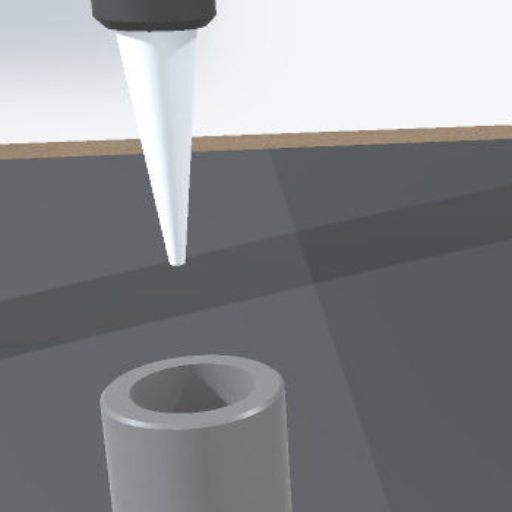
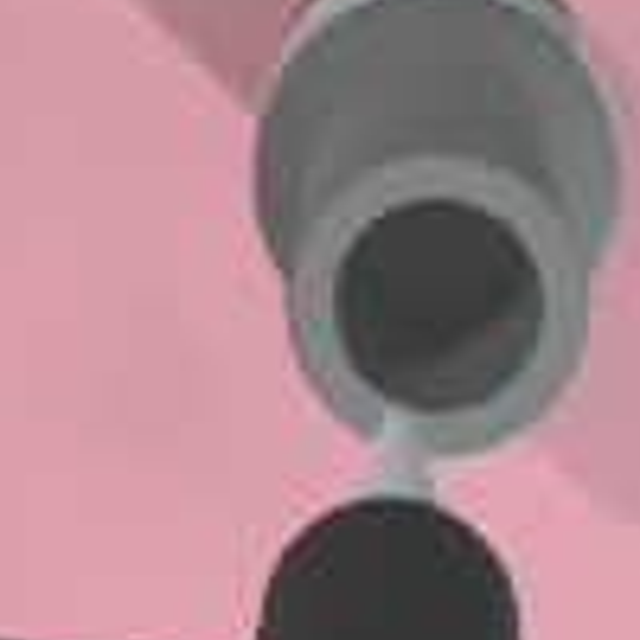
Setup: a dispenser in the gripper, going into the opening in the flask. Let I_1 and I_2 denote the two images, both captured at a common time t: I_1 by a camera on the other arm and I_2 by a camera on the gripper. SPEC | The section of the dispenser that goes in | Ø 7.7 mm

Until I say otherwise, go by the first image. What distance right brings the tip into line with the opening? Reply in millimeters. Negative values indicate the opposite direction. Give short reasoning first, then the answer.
Tip at (177, 263), opening at (193, 387)
Gap along the axis ≈ 12.6 mm
Pushed straight in, it lands at (187, 375)
Its miss has a component of 5.3 px left
Scale that way ≈ 9.83 px/mm
Offset = 5.3 / 9.83 = 0.5 mm
Answer: +0.5
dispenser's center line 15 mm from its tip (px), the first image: (164, 119)
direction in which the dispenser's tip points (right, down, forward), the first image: [-0.02, 0.94, 0.34]
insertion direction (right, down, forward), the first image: [-0.02, 0.94, 0.34]
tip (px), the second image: (398, 423)
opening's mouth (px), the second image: (438, 305)
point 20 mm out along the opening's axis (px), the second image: (439, 420)
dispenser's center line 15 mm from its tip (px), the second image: (393, 534)
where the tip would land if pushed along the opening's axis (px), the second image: (401, 350)

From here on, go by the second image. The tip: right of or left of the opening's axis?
left
